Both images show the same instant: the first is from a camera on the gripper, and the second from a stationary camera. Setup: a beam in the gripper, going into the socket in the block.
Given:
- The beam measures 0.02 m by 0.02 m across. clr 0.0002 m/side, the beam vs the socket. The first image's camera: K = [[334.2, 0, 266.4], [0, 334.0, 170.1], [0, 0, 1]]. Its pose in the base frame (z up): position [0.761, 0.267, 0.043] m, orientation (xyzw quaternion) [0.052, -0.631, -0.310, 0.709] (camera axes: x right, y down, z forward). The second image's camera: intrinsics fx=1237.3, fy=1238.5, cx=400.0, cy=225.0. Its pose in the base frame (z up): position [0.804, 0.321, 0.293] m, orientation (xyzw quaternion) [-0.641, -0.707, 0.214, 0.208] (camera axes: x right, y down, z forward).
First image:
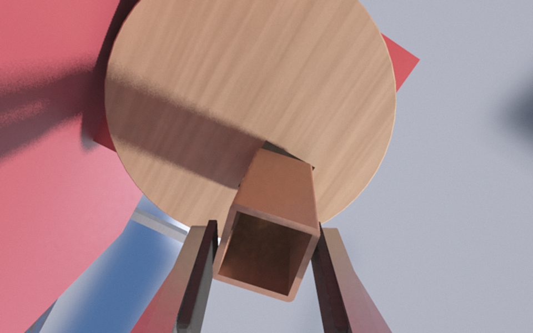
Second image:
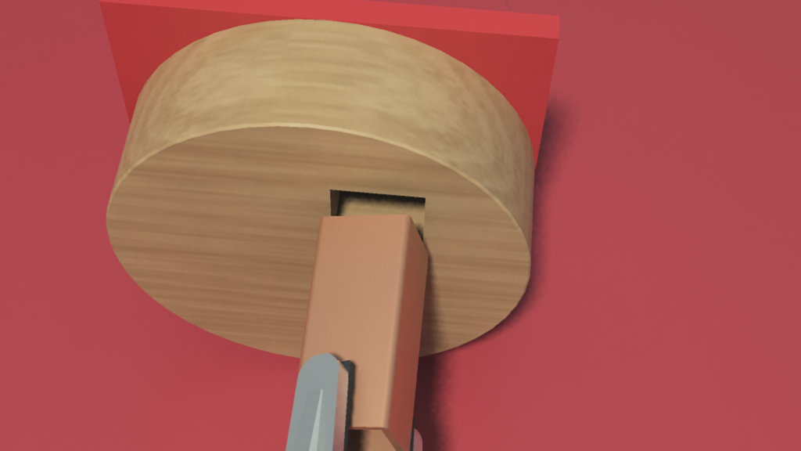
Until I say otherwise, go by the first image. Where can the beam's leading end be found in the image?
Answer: (276, 181)
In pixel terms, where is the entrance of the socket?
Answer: (276, 177)
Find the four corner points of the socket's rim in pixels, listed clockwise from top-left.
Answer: (265, 140), (315, 167), (285, 211), (237, 186)
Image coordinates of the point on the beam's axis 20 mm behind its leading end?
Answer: (272, 205)
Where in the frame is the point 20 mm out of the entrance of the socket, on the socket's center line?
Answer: (278, 202)
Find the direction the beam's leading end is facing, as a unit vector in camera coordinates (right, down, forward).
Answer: [0.09, -0.31, 0.95]
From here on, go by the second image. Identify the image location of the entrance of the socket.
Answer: (377, 221)
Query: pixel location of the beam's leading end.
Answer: (375, 237)
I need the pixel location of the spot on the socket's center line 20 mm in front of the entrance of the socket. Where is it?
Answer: (367, 298)
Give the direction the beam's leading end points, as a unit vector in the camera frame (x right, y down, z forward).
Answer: [0.10, -0.88, 0.47]
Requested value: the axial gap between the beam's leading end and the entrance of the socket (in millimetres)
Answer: 4
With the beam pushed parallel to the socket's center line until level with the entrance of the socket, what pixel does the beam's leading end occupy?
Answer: (377, 221)
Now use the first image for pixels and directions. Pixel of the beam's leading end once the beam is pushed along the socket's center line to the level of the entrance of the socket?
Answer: (276, 177)
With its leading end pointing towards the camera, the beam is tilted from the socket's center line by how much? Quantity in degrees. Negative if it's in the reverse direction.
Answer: -4
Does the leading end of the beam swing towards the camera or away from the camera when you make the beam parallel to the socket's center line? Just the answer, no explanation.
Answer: Towards
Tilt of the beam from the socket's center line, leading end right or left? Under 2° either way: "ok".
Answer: Right
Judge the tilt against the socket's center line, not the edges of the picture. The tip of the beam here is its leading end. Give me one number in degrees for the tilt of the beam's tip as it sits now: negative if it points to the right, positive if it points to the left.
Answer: -5°
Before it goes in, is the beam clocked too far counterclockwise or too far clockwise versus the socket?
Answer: counterclockwise
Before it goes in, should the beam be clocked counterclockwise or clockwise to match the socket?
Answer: clockwise
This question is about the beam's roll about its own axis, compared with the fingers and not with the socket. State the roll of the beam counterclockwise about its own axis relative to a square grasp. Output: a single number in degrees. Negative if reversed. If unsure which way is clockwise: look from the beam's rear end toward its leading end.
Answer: -16
